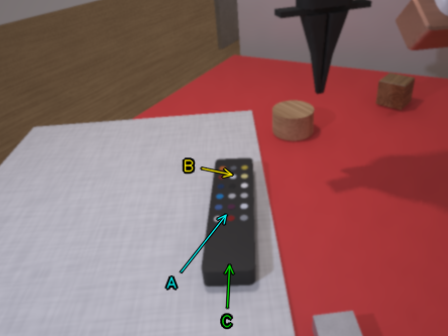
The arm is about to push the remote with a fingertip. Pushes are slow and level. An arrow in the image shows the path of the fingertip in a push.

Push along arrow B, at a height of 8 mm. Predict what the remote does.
It slides, and turns clockwise by about 15° (seen from above).
